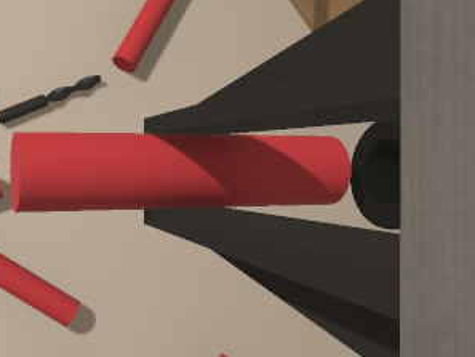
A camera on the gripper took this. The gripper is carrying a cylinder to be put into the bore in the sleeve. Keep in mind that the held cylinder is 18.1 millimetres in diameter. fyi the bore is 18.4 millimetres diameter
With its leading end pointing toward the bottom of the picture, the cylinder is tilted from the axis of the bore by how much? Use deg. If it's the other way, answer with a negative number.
-4.2
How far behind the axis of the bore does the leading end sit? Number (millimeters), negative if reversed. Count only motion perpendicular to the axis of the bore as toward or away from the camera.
+10
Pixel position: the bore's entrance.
[389, 172]
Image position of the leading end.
[327, 170]
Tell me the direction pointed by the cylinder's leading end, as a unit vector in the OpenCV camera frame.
[0.96, 0.00, 0.28]
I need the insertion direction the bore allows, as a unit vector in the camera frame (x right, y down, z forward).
[0.96, 0.07, 0.28]
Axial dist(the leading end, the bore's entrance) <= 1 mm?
No
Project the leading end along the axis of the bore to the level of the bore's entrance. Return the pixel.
[361, 172]
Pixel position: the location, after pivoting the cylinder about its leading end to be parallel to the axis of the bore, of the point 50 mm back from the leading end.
[150, 156]
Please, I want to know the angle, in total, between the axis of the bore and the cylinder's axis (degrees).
4.2°
